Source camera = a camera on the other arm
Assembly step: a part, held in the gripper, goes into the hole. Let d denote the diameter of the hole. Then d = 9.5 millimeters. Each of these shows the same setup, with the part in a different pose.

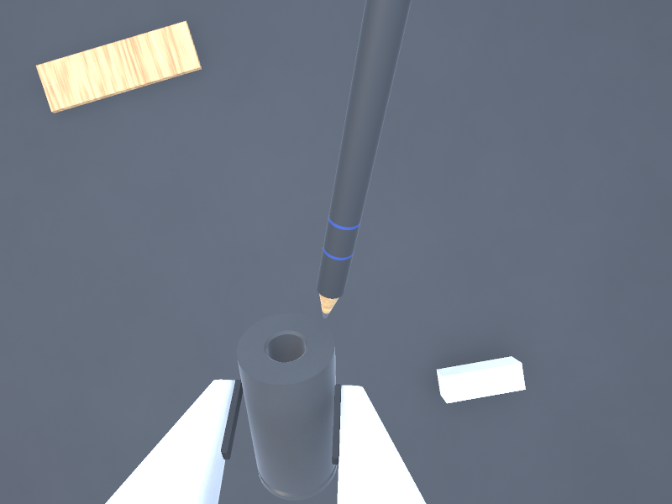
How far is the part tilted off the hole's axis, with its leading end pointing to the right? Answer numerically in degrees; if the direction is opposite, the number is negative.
-9

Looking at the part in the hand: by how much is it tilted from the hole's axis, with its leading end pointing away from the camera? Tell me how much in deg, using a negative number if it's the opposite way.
8

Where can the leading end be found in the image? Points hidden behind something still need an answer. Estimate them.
(324, 317)

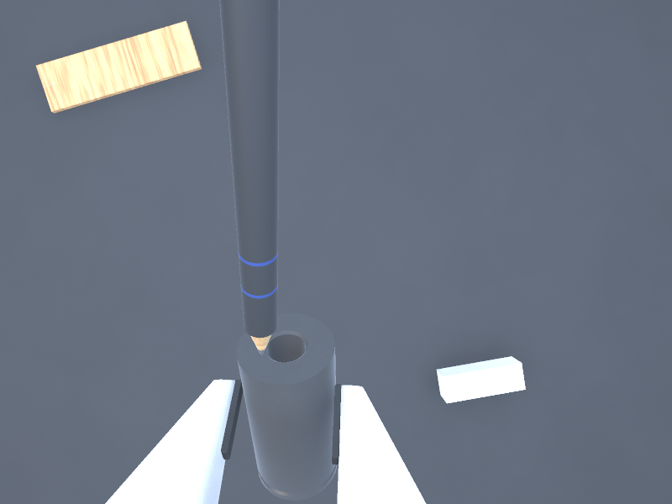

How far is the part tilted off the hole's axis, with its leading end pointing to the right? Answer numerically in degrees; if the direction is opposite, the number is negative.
-4

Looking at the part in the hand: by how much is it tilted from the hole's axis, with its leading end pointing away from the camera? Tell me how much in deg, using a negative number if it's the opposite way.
11

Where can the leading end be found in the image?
(261, 353)
